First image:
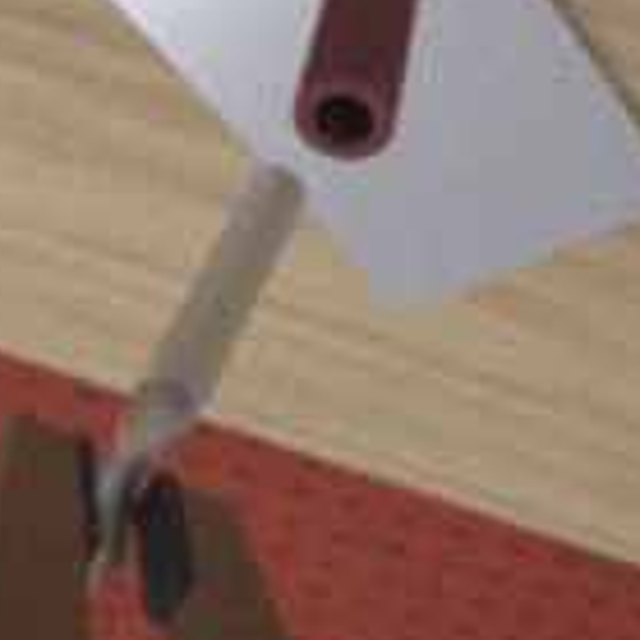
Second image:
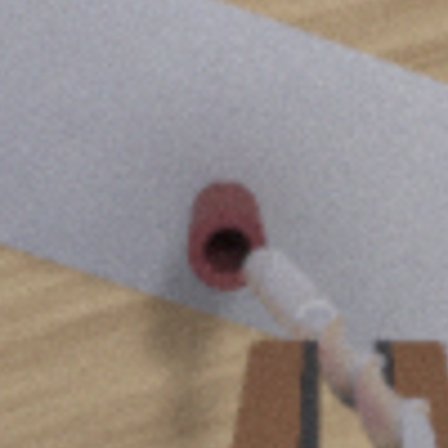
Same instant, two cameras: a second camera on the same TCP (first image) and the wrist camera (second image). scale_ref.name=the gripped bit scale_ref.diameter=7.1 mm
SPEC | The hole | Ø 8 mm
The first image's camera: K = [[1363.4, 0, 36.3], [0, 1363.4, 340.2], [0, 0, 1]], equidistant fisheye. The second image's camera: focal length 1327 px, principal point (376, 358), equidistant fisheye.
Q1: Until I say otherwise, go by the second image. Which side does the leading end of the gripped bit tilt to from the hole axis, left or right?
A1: left
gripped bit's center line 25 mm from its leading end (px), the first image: (210, 320)
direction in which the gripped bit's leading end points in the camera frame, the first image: [0.42, -0.64, 0.64]
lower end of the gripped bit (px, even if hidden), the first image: (280, 187)
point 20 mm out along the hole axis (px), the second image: (228, 276)
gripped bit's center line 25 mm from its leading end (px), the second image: (297, 306)
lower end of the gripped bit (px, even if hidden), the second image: (265, 269)
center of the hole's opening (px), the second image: (227, 251)
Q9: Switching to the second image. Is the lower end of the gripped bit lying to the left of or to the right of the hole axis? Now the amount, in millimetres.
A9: right, 6 mm
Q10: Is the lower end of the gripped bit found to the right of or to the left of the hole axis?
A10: right
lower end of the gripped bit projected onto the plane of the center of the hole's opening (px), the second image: (260, 248)
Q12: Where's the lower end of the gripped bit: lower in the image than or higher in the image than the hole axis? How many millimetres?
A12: 0 mm
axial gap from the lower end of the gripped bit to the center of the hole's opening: 17 mm
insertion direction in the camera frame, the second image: [-0.12, -0.27, 0.96]
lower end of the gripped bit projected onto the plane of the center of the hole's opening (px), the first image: (304, 100)
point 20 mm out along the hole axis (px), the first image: (318, 223)
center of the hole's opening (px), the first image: (343, 121)
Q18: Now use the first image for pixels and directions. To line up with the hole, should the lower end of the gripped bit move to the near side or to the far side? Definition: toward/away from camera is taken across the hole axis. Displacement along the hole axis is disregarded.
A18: far side
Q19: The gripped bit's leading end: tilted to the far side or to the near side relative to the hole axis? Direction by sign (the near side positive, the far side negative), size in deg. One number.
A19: -2.9
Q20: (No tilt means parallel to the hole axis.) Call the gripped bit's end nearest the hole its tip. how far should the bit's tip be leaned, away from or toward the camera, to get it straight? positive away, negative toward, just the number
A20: -2.9°
